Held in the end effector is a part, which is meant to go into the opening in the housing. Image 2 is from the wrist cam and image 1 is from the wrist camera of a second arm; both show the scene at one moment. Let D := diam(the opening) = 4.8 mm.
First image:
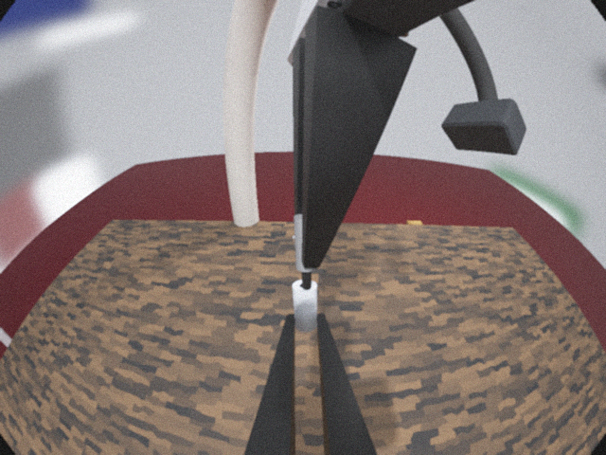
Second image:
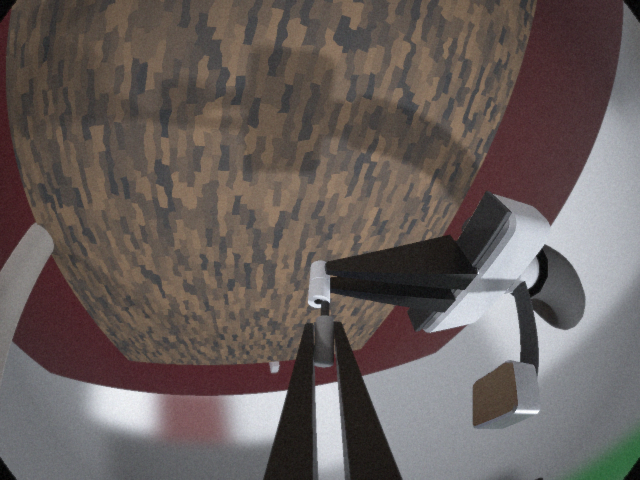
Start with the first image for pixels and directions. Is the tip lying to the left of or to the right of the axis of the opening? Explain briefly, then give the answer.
Tip at (306, 287), opening at (304, 285)
Gap along the axis ≈ 0.6 mm
Pushed straight in, it lands at (306, 289)
Its miss has a component of 2.1 px to the right
Scale that way ≈ 2.27 px/mm
Offset = 2.1 / 2.27 = 0.9 mm
Answer: Right

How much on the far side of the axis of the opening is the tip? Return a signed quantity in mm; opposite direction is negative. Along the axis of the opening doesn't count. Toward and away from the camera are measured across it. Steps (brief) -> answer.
The first image: tip at (306, 287), opening at (304, 285)
The second image: tip at (325, 302), opening at (318, 301)
Let g be the gap along the axis, d the offset away from the first image's camera, and s the offset to the right in the first image
s ≈ 0.9 mm
In the first image it looks -1.0 mm out along the axis: 0.86 g + 0.51 d = -1.0
In the second image it looks 3.1 mm across the axis (right is positive): -0.99 d + 0.16 s = 3.1
Solving: g = 0.6 mm, d = -3.0 mm
Answer: -3.0

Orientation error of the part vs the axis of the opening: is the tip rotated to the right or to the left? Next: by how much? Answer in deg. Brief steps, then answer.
Tip at (306, 287)
10 mm back along its center line: (306, 267)
If it were straight, that would be at (306, 267)
The difference has a component of 0.0 px to the left
At about 2.41 px/mm, that's 0.0 / 2.41 = 0.0 mm
Its tail end leans asin(0.0 / 10) = 0° that way
Answer: 0 degrees
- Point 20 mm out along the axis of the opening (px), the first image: (303, 243)
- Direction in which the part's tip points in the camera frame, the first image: [0.03, 0.96, 0.28]
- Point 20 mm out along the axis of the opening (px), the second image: (317, 338)
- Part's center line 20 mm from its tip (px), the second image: (324, 339)
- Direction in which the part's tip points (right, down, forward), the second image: [0.04, -0.64, 0.76]
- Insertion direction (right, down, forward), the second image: [0.04, -0.64, 0.76]
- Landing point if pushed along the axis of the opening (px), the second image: (325, 301)
